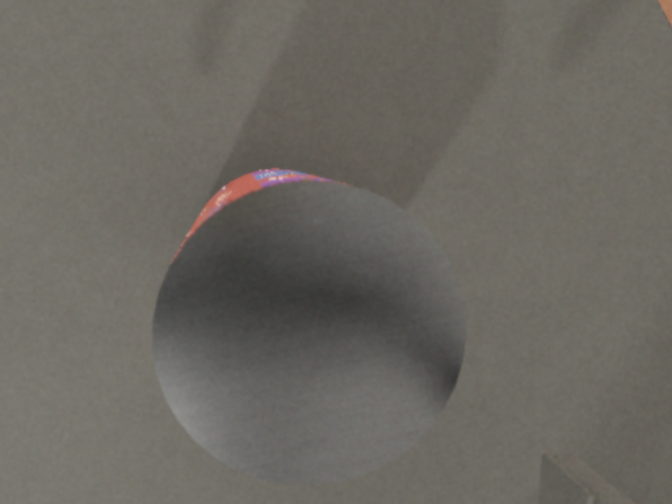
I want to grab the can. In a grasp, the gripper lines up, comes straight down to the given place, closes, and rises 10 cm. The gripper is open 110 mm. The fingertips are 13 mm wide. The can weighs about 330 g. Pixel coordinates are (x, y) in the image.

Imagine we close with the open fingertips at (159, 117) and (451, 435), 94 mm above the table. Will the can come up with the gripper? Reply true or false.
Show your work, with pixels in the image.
Way in: clear.
The fingers overlap it by 28 mm from their tips.
Width at the pads: 65 mm
Once gripped, the pads press on it about 5° from head-on.
Weight: about 330 g
Center of mass: (287, 284), 7 mm horizontally from the middle of where it's gripped
The pads can hold that.
Answer: true
